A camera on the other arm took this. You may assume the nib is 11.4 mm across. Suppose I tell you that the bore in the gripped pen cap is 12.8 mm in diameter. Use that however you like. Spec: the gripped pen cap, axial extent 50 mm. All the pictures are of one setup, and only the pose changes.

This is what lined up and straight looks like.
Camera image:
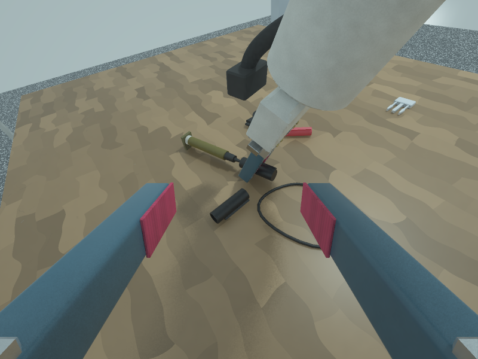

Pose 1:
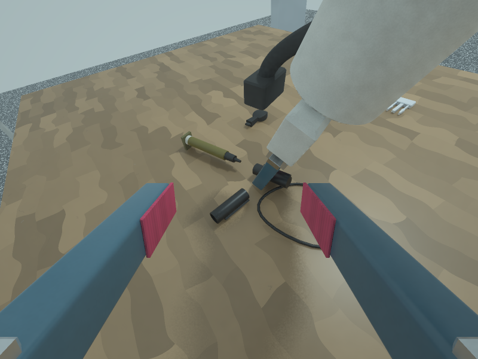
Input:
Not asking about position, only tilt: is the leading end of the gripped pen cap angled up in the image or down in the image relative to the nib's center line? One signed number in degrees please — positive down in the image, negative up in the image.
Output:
0.0

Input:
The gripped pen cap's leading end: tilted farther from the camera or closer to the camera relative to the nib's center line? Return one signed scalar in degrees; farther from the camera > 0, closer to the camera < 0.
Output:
+2.8
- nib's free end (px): x=240, y=161

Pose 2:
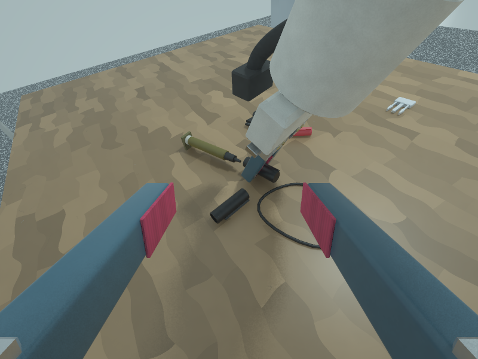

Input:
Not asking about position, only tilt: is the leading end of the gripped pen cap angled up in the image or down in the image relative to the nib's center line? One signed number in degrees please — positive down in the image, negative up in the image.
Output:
-4.6

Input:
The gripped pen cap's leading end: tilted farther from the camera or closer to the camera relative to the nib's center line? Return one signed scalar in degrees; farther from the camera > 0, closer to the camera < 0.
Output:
+3.2
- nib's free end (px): x=240, y=161

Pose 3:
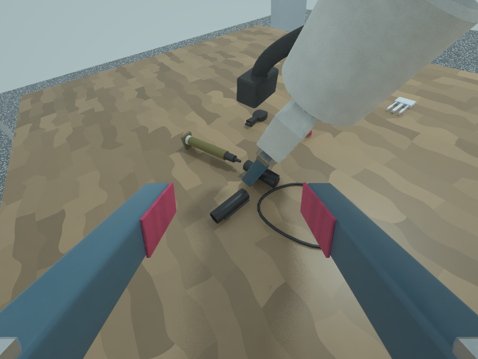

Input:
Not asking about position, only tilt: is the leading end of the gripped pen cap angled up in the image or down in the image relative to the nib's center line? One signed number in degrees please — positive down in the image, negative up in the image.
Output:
-7.2

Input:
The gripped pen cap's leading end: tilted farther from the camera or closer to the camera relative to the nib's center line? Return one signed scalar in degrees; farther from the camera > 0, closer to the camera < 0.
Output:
+0.2
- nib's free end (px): x=240, y=161
